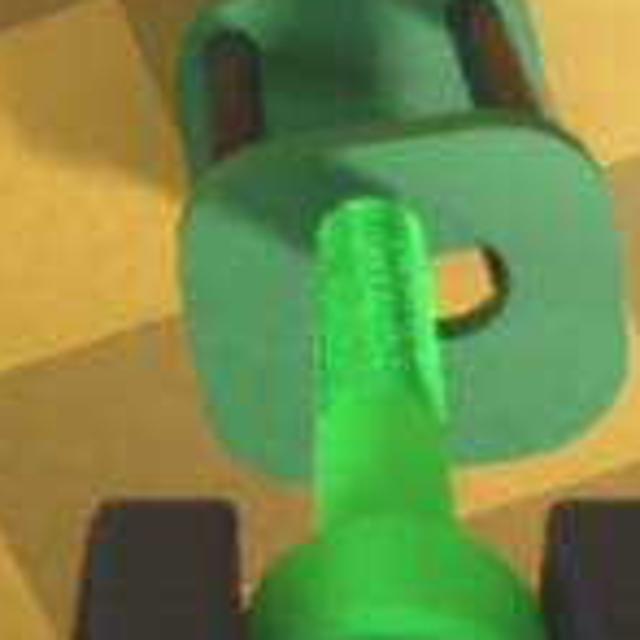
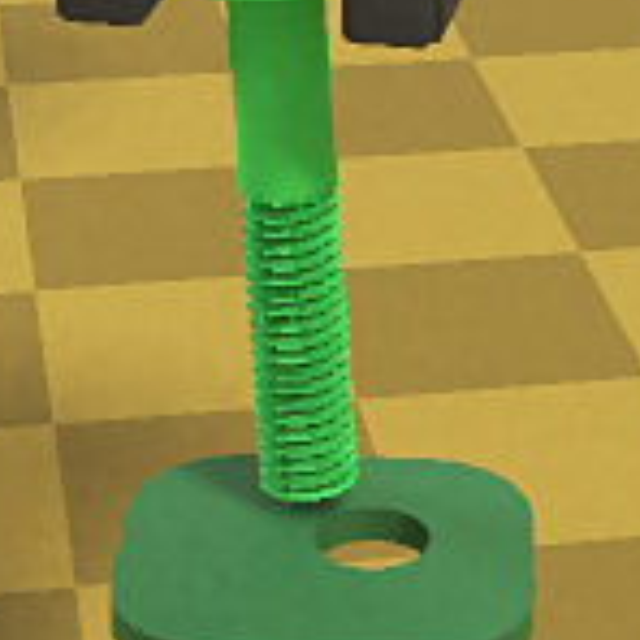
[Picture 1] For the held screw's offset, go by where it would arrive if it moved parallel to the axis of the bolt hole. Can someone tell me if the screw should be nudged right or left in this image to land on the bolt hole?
It should be nudged right.
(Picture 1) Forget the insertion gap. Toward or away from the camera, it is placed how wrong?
Too much toward the camera
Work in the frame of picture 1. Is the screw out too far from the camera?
No
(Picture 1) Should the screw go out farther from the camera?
Yes
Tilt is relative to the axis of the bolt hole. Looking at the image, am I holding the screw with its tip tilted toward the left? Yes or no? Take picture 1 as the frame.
No
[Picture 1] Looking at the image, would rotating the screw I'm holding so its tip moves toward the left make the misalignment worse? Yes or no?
No
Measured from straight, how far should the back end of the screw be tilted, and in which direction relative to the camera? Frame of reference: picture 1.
5°, away from the camera
